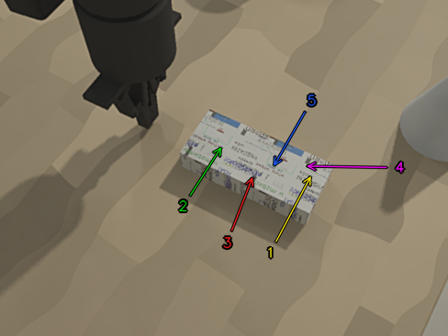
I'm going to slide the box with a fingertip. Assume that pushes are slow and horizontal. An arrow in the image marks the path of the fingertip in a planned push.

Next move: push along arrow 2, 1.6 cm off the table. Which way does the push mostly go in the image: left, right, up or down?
up

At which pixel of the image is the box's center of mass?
(256, 165)

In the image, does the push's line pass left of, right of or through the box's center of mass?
Left of it

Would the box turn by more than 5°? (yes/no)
yes
